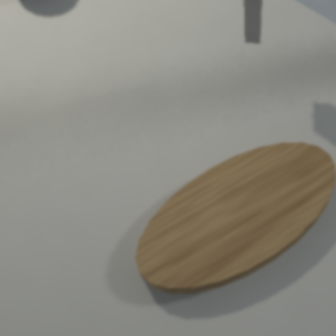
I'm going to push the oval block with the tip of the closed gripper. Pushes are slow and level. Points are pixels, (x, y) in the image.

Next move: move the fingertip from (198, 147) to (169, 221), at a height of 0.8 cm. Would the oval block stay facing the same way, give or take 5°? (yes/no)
no
